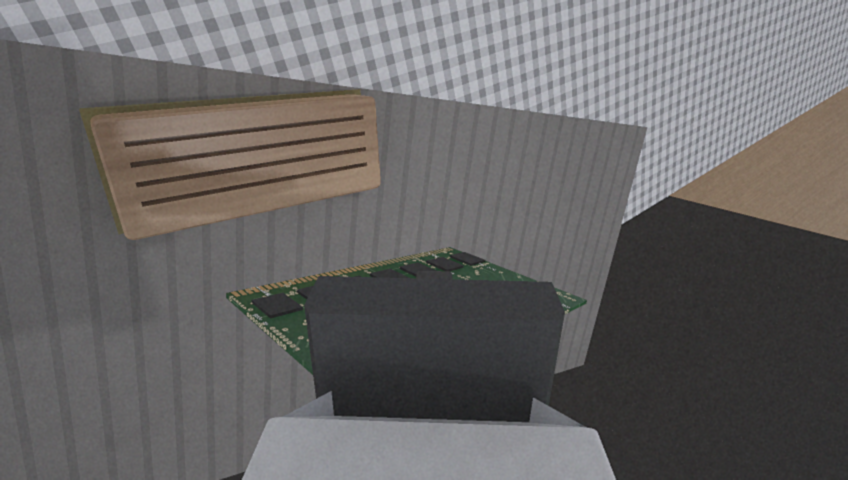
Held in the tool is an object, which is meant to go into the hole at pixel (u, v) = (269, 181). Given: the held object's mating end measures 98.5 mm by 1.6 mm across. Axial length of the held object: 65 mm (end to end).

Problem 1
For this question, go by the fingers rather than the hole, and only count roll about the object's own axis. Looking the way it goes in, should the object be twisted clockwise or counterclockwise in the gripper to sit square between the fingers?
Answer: It should be twisted counterclockwise in the gripper.
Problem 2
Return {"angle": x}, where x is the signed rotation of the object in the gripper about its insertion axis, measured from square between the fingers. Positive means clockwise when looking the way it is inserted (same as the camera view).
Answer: {"angle": 10.4}
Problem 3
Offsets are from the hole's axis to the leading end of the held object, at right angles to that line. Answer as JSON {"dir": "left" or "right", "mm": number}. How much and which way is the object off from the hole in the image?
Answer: {"dir": "right", "mm": 10.9}
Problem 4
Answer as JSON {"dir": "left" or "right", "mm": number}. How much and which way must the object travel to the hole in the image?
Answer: {"dir": "left", "mm": 10.9}
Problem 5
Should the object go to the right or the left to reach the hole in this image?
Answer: The left
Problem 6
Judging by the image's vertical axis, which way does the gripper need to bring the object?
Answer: Up
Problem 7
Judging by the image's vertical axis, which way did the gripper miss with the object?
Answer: Down
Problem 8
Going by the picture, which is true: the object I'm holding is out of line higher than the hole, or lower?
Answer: lower
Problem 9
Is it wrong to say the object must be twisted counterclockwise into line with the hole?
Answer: No
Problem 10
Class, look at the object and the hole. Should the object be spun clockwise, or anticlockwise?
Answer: anticlockwise
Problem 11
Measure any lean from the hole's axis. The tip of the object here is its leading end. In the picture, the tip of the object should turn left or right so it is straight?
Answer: right
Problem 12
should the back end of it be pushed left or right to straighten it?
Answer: left
